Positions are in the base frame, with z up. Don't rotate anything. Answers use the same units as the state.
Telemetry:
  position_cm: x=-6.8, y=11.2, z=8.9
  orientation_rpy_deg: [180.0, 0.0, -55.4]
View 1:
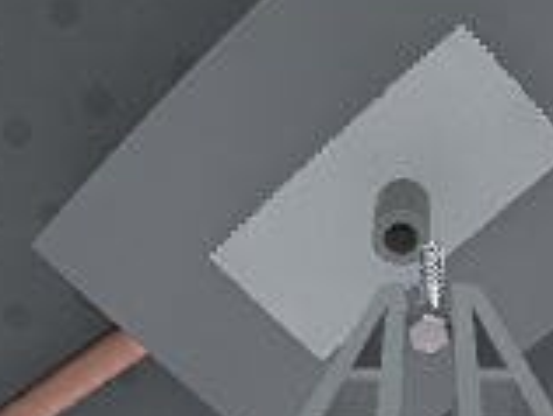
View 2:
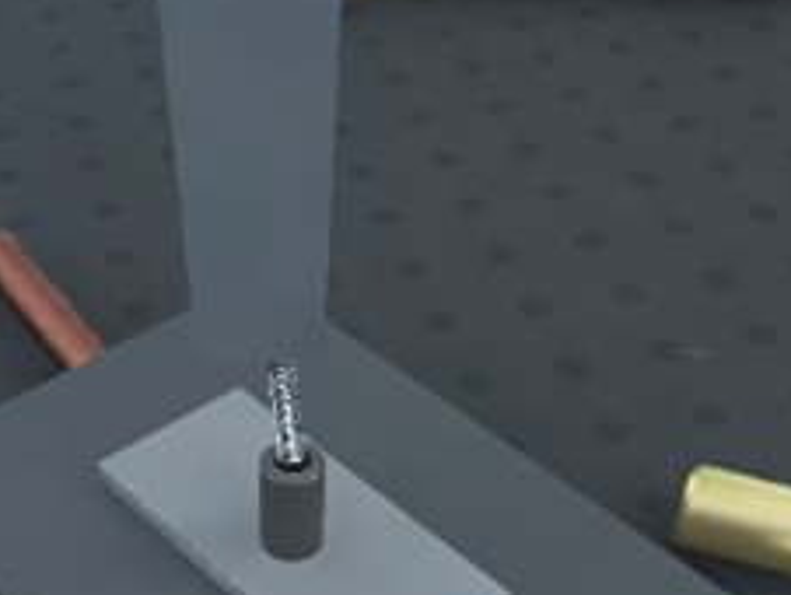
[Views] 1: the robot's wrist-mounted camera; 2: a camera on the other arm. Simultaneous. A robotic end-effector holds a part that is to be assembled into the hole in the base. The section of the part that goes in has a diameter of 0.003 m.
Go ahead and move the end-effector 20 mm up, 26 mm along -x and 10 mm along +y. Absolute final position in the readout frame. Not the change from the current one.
x=-9.4, y=12.2, z=10.9
